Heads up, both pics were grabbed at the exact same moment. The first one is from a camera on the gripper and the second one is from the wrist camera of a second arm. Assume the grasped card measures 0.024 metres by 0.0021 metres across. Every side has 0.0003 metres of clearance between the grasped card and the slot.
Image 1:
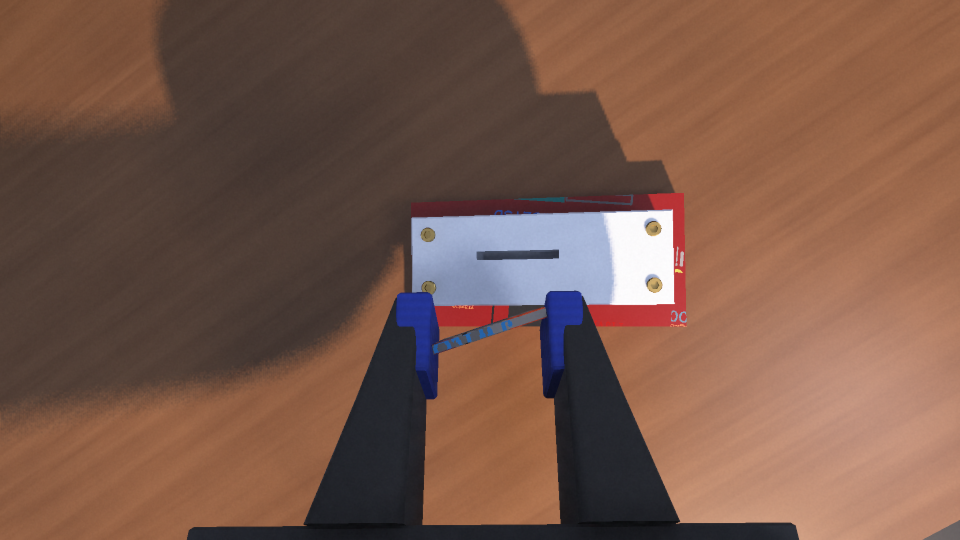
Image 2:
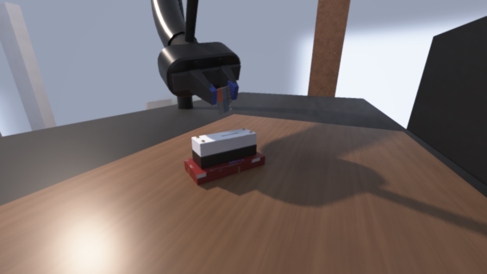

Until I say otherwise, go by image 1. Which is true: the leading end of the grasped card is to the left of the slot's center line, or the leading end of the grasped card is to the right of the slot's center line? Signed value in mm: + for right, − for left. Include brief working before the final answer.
Leading end at (489, 328), slot at (517, 254)
Gap along the axis ≈ 24.7 mm
Pushed straight in, it lands at (501, 320)
Its miss has a component of 15.7 px left
Scale that way ≈ 3.34 px/mm
Offset = 15.7 / 3.34 = 4.7 mm
Final answer: -4.7
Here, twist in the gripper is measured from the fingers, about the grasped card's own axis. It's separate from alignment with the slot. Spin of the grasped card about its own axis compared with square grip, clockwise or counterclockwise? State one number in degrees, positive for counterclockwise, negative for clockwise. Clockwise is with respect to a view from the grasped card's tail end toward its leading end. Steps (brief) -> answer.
Across its leading end, its midline runs from (444, 342) to (534, 313)
Square in the fingers, that would run from (442, 328) to (536, 327)
So it's rolled about 18° counterclockwise
Final answer: +18
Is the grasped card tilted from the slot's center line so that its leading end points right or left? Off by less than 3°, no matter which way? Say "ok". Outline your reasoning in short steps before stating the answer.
Leading end at (489, 328)
30 mm back along its center line: (489, 330)
If it were straight, that would be at (467, 341)
The difference has a component of 21.4 px right
At about 4.87 px/mm, that's 21.4 / 4.87 = 4.4 mm
Its tail end leans asin(4.4 / 30) = 8° that way, so its leading end points left
Final answer: Left
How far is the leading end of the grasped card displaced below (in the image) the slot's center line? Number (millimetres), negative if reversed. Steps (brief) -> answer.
Leading end at (489, 328), slot at (517, 254)
Gap along the axis ≈ 24.7 mm
Pushed straight in, it lands at (501, 320)
Its miss has a component of 65.8 px toward the bottom of the picture
Scale that way ≈ 3.36 px/mm
Offset = 65.8 / 3.36 = 19.6 mm
Final answer: +19.6
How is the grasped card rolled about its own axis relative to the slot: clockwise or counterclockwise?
Counterclockwise
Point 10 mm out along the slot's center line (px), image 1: (513, 253)
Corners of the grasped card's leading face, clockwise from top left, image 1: (443, 338), (532, 309), (535, 317), (446, 346)
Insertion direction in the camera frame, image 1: [0.15, 0.01, 0.99]
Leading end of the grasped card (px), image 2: (225, 112)
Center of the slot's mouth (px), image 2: (230, 134)
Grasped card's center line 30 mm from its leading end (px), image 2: (223, 89)
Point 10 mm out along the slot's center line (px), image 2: (230, 126)
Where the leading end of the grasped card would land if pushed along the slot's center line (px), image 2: (226, 130)
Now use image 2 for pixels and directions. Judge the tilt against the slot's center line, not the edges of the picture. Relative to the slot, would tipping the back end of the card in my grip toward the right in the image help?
Yes
